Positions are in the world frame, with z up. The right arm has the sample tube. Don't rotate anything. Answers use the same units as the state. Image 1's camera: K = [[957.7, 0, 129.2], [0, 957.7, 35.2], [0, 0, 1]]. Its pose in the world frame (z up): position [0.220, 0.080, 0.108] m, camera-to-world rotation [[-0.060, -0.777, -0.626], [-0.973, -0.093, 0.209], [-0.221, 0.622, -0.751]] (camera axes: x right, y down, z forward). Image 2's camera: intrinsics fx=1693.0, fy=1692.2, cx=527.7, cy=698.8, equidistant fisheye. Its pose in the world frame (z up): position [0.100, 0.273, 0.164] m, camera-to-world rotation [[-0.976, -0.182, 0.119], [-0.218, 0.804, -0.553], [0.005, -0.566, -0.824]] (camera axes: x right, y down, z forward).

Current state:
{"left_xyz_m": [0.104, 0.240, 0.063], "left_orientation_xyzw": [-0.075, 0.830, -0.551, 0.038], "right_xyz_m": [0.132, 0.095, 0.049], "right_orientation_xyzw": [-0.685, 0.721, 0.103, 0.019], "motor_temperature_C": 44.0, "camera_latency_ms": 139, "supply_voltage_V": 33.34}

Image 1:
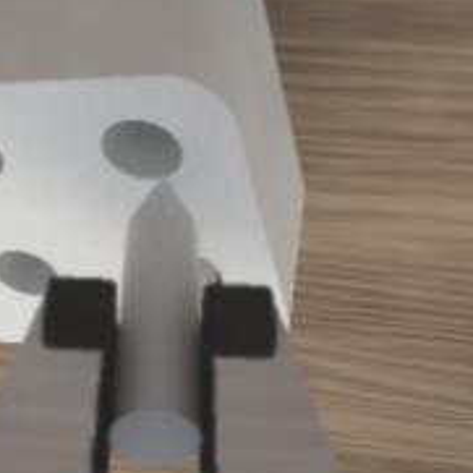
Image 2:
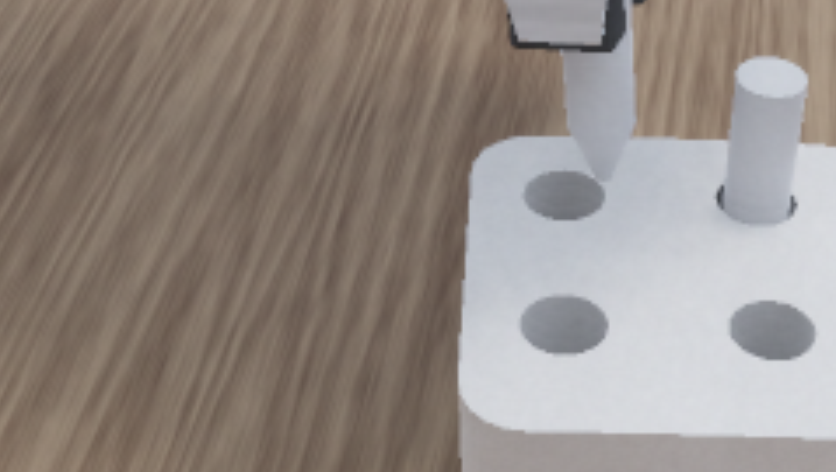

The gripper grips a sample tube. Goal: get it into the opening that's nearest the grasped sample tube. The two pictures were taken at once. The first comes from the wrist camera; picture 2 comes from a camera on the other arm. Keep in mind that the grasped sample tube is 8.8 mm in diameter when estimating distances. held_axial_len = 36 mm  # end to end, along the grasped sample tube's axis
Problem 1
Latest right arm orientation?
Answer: [-0.685, 0.721, 0.103, 0.019]

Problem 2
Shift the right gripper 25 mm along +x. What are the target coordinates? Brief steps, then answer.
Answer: Now at [0.132, 0.095, 0.049]
Move by [0.025, 0.000, 0.000]
x: 0.132 + 0.025 = 0.157
y: 0.095 + 0.000 = 0.095
z: 0.049 + 0.000 = 0.049
Answer: [0.157, 0.095, 0.049]
